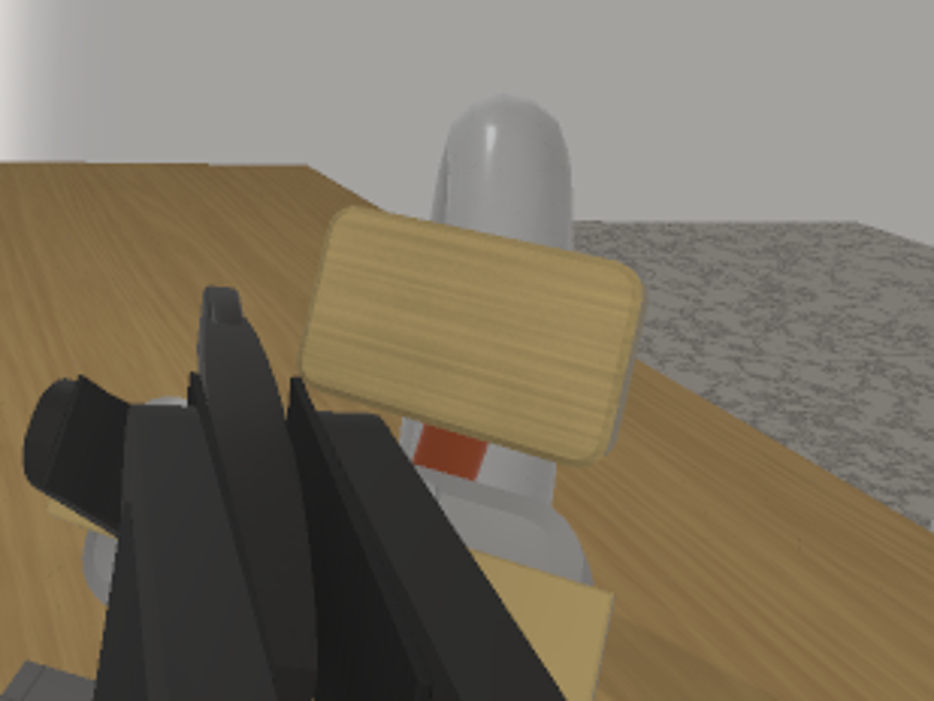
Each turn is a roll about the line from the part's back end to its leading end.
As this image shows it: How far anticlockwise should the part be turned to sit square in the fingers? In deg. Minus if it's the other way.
2
